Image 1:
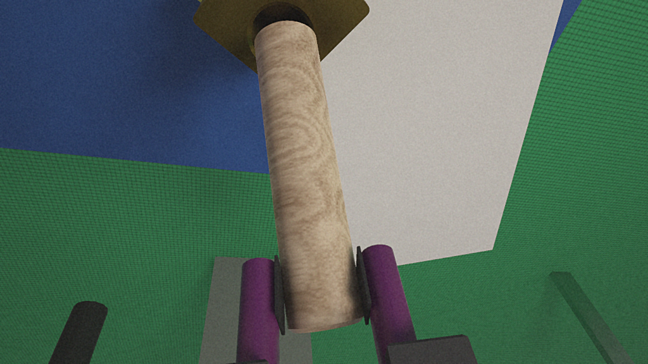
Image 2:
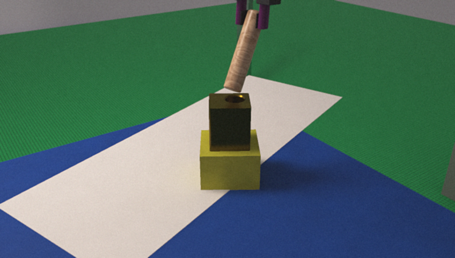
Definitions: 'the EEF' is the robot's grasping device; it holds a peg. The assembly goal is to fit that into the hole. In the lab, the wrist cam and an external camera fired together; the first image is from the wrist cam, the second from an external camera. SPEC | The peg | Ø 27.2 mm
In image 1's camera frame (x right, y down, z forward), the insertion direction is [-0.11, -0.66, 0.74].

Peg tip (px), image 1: (285, 40)
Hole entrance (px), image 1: (281, 37)
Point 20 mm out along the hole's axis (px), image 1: (281, 54)
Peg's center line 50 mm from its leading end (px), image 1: (300, 144)
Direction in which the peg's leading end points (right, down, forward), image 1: [-0.16, -0.95, 0.28]
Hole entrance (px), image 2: (234, 98)
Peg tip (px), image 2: (232, 90)
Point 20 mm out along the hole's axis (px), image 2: (234, 86)
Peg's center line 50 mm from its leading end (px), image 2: (242, 57)
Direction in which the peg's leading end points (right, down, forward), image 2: [-0.31, 0.95, 0.00]
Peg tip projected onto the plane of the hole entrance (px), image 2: (232, 99)
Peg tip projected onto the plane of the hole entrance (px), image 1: (284, 28)
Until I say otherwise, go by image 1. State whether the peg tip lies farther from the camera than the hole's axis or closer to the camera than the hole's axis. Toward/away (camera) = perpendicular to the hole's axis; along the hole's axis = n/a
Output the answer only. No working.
Closer
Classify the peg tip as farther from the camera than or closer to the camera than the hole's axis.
Closer
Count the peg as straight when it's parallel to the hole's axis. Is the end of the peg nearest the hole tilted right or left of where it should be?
left
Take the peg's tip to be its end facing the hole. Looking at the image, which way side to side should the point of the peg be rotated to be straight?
Right
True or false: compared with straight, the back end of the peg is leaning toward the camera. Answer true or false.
false
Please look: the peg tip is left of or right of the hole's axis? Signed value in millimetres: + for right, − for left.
1.7
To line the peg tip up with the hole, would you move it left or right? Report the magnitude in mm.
Left, 1.7 mm
